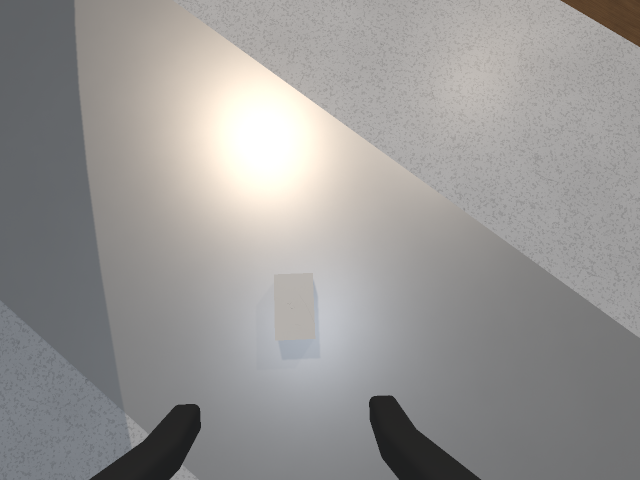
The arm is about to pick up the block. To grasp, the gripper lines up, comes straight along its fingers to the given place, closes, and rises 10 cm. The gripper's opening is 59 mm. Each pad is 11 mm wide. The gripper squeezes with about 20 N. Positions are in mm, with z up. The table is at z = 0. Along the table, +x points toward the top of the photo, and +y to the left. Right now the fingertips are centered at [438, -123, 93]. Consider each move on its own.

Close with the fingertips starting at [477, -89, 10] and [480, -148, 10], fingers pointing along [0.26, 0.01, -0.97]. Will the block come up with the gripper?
Yes.

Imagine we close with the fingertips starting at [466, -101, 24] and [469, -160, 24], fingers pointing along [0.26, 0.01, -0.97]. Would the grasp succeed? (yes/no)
no

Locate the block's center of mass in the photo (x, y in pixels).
[294, 306]
